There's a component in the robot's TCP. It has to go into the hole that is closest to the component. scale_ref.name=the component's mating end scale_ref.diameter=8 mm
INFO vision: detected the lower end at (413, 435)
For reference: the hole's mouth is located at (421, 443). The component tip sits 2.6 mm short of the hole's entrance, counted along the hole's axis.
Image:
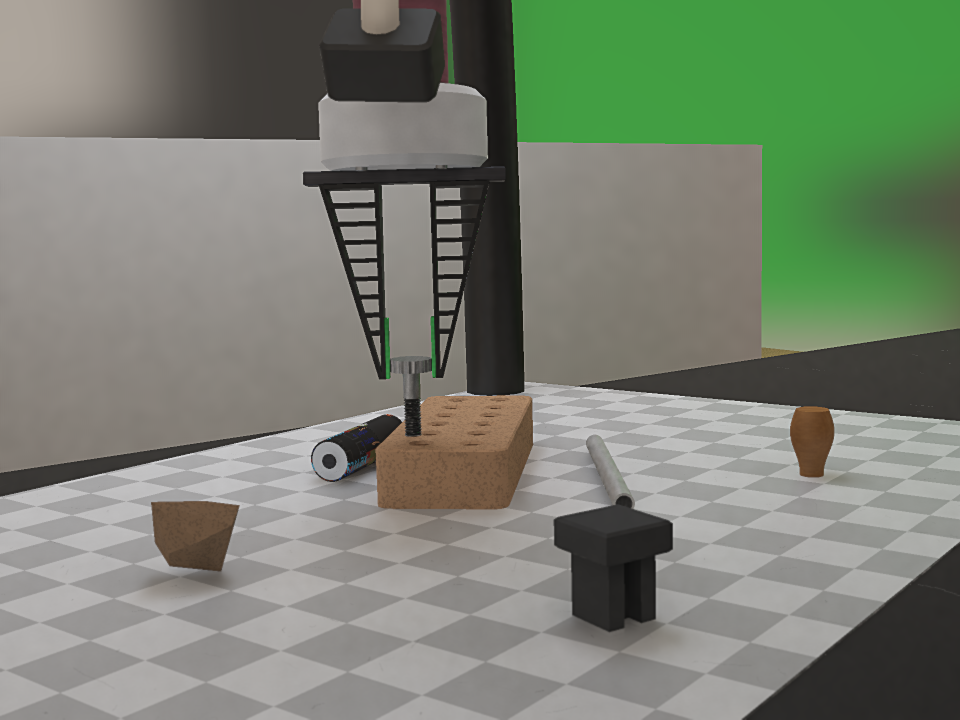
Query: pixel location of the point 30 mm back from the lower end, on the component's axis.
(411, 369)
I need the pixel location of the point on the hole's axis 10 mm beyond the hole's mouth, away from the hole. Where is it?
(420, 421)
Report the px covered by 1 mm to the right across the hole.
2.2
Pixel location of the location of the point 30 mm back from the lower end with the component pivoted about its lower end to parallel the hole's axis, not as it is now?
(411, 369)
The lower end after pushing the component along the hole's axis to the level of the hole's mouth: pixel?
(413, 440)
